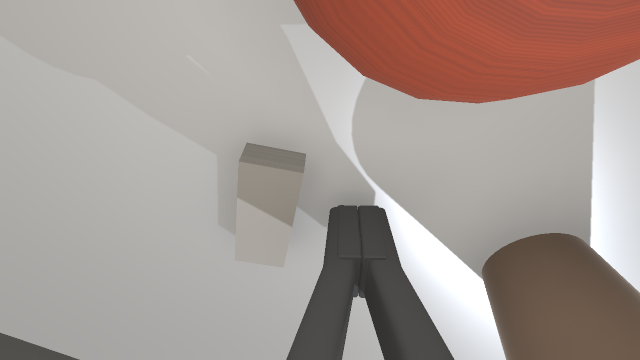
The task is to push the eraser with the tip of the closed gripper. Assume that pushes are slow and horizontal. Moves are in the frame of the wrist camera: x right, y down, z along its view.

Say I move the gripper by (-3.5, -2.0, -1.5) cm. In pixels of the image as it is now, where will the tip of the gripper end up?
(267, 178)

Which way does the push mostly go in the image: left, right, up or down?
left

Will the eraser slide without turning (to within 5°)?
No
